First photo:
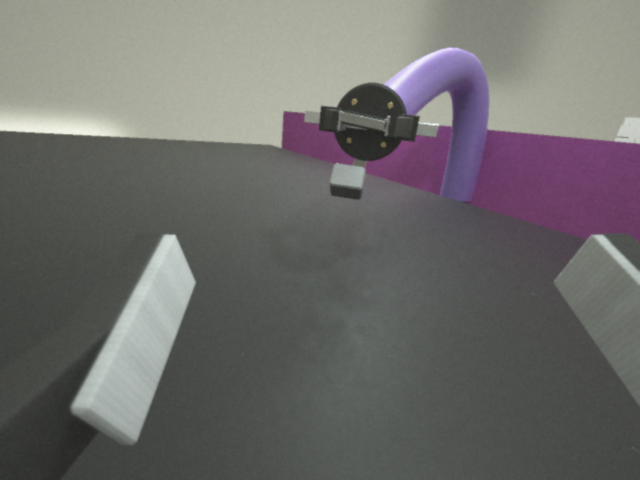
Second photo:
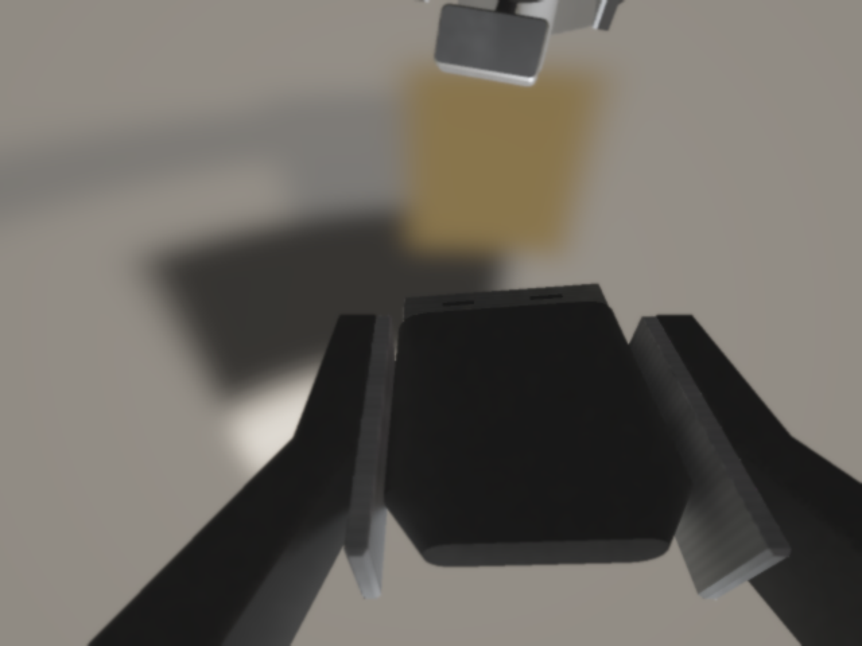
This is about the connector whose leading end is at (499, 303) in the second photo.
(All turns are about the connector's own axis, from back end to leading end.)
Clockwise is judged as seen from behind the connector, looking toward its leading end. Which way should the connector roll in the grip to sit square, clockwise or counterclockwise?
Clockwise
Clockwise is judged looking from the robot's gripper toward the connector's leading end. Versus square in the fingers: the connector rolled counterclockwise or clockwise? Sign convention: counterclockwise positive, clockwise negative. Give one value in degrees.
6
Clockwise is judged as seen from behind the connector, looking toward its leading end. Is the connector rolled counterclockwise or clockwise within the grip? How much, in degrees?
Counterclockwise, 6°
